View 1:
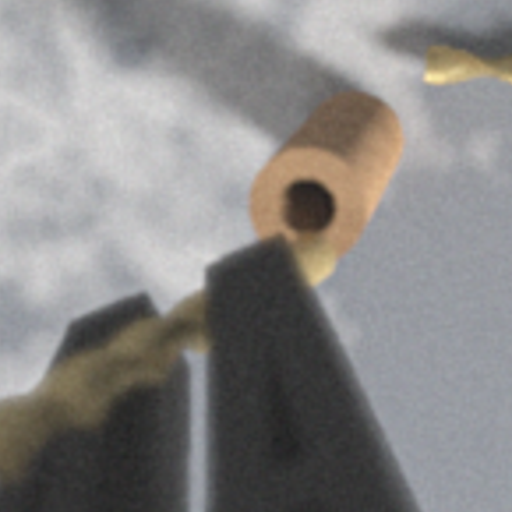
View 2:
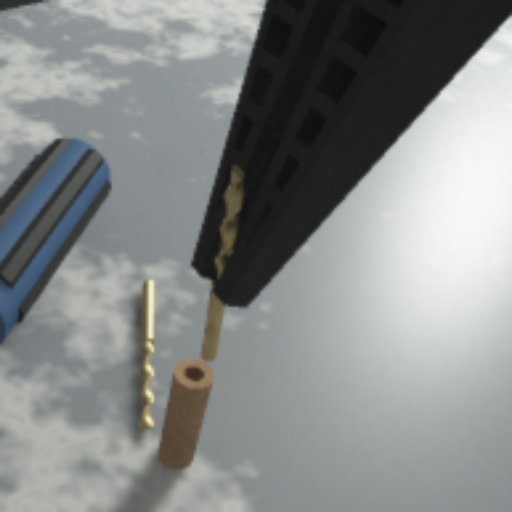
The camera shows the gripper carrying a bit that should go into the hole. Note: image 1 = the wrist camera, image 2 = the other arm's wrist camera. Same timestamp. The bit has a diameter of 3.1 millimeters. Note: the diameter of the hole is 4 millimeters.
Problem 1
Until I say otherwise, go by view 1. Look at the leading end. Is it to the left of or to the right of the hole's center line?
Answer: right
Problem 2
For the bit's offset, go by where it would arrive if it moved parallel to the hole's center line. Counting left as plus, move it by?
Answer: 1.0 mm
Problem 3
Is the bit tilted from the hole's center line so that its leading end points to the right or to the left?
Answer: right
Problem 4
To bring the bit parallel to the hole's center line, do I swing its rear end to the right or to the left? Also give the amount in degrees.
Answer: right, 7°
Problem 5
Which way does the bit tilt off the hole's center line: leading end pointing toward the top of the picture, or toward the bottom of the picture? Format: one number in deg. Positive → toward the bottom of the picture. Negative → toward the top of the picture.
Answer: 4
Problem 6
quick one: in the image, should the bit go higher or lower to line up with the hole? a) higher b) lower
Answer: a
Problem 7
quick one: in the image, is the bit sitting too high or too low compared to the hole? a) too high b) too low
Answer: b
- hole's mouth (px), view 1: (307, 206)
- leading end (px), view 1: (313, 256)
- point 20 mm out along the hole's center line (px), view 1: (252, 285)
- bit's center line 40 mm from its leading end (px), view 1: (49, 414)
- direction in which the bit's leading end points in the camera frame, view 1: [0.34, 0.02, 0.94]
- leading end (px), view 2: (208, 356)
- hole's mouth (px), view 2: (194, 373)
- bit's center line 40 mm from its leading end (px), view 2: (231, 208)
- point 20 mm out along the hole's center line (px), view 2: (210, 298)
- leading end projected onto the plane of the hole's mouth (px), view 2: (205, 370)
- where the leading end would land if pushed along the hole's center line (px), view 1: (322, 241)
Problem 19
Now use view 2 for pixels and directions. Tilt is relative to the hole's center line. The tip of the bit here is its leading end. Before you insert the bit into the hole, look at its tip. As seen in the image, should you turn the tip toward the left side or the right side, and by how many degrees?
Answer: The left side, 3 degrees
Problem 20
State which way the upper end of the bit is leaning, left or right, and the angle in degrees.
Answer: Left, 3 degrees
